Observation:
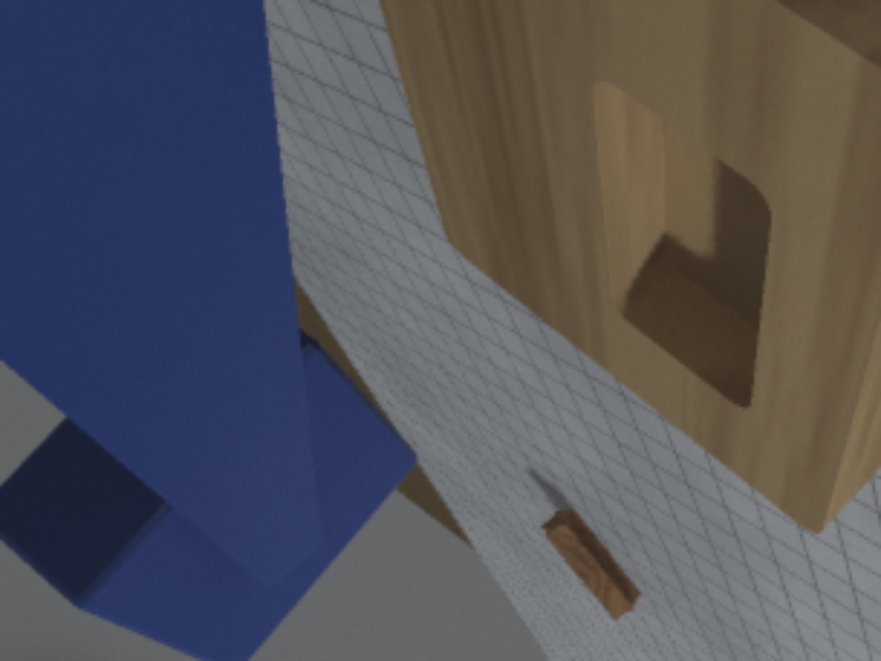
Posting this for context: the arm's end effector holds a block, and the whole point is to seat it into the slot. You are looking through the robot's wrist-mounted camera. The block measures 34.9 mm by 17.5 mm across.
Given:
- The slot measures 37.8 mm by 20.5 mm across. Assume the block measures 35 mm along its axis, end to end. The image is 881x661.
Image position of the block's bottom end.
(325, 369)
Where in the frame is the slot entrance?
(679, 263)
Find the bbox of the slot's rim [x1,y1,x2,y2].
[591, 69, 773, 416]
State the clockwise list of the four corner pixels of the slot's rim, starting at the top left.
(591, 69), (773, 197), (749, 416), (612, 309)
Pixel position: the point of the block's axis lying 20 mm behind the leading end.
(209, 498)
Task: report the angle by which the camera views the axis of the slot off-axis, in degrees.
65
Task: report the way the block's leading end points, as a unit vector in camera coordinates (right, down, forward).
[0.60, -0.77, 0.23]
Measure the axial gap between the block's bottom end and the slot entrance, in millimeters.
24.8
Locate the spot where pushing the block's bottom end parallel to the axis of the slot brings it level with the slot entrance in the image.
(475, 242)
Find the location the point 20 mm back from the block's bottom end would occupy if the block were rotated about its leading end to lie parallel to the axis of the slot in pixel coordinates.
(191, 482)
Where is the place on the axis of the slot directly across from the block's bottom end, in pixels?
(496, 431)
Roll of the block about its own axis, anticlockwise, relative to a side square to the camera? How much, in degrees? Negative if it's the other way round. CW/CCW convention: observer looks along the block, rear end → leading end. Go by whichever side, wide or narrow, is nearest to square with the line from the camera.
34
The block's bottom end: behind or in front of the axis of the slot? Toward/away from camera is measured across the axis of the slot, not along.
behind
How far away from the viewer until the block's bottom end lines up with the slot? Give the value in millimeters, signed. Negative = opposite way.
-41.8
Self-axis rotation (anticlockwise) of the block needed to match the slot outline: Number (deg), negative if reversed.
-2
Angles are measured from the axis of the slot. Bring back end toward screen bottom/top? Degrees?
Toward screen top, 8°
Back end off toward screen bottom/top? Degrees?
Toward screen bottom, 8°
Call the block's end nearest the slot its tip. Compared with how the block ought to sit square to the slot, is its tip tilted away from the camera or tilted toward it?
Toward it
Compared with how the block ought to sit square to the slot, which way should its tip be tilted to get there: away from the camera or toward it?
Away from the camera
